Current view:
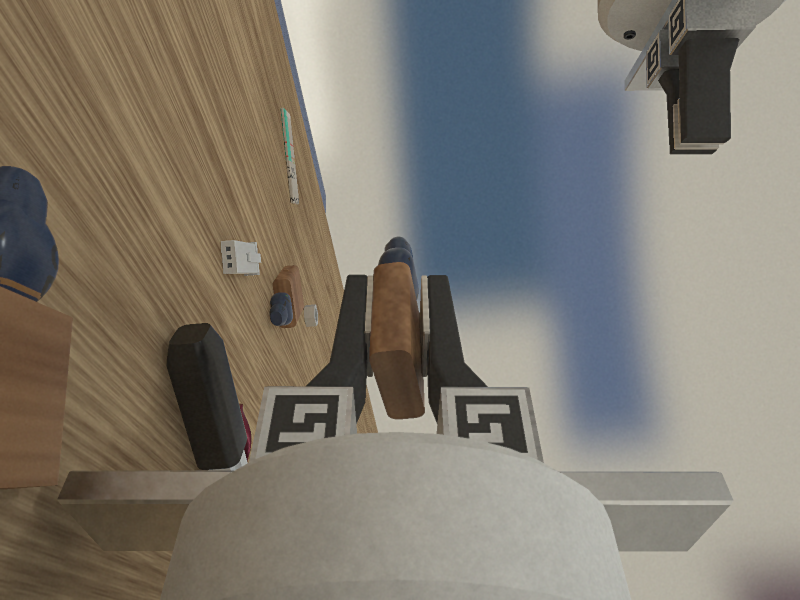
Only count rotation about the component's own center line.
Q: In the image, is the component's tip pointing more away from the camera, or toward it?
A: Away
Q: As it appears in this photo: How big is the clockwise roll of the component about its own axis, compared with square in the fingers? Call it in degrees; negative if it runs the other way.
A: -10
